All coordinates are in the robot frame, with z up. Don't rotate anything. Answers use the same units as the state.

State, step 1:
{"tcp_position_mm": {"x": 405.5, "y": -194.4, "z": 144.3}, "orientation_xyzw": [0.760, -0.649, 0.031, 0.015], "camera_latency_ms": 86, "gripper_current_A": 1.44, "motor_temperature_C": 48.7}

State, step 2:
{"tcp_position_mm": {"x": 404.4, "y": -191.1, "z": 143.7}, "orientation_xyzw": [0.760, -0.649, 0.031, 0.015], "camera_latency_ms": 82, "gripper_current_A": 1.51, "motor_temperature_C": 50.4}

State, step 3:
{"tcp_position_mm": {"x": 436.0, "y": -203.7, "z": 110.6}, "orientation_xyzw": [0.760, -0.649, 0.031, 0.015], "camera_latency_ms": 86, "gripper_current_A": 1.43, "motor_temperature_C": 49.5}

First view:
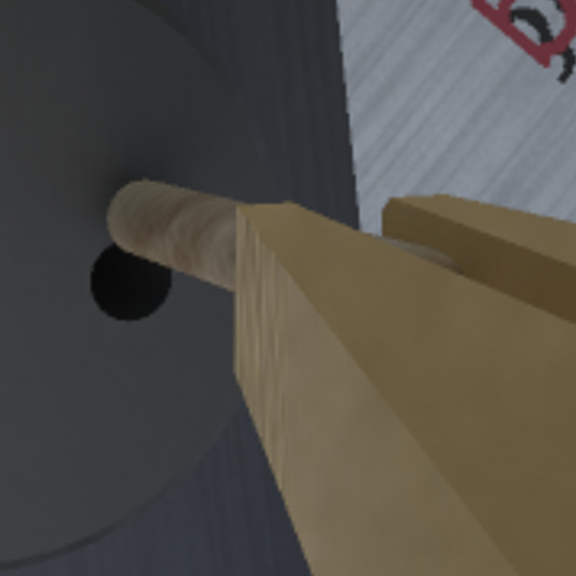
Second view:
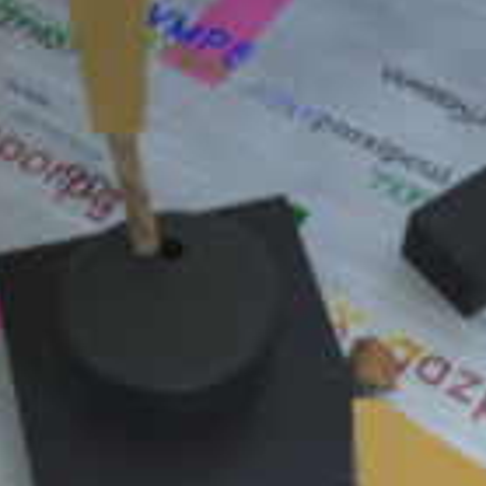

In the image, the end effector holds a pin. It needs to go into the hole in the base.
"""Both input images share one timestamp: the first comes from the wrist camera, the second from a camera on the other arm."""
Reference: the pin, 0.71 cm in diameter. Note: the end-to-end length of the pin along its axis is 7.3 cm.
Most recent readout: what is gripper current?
1.43 A

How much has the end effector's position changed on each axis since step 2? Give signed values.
{"x": 31.6, "y": -12.6, "z": -33.1}

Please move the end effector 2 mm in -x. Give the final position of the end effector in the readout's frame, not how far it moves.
{"x": 434.0, "y": -203.7, "z": 110.6}
